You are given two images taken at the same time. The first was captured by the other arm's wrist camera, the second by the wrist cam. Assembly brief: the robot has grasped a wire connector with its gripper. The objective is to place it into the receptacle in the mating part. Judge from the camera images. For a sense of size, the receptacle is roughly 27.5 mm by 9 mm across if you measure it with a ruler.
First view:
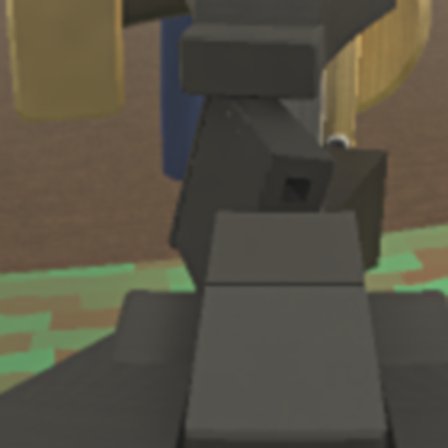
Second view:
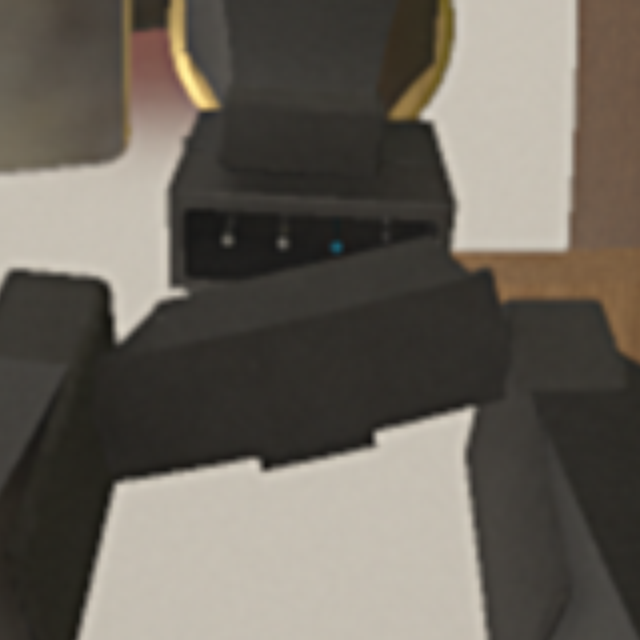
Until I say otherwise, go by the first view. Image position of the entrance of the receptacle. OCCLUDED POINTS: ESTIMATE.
[285, 334]
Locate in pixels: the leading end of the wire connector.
[275, 255]
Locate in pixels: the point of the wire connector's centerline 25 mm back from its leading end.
[216, 163]
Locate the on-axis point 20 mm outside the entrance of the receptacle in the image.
[285, 229]
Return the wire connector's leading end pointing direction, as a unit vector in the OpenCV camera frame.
[0.36, 0.39, -0.85]
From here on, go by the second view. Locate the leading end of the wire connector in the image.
[304, 312]
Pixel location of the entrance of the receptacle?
[309, 251]
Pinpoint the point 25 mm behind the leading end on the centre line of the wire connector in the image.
[299, 385]
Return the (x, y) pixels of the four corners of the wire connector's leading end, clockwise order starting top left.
[155, 299], [435, 234], [455, 319], [177, 383]
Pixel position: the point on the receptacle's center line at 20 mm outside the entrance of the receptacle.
[303, 359]
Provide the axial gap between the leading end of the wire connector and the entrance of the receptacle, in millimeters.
14 mm
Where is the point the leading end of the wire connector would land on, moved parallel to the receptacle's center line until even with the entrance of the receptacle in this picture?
[308, 241]
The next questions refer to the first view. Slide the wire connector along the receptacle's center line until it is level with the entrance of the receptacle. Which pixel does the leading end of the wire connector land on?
[273, 334]
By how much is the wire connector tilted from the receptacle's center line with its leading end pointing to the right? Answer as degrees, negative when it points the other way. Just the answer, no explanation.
+21.2
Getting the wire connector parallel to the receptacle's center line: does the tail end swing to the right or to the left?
right
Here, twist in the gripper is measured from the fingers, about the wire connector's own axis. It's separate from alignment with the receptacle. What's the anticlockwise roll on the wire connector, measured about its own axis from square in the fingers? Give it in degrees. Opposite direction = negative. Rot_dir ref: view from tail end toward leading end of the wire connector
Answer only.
+16.7
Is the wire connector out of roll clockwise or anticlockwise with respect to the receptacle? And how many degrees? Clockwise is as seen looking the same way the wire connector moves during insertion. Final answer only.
anticlockwise, 16.8°
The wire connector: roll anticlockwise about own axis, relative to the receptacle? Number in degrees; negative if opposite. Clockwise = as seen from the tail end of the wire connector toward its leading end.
+16.8
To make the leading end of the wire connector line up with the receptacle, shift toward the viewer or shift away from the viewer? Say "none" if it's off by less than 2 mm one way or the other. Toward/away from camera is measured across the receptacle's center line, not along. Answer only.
none
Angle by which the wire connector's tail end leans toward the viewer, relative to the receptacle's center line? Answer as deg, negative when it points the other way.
0.0
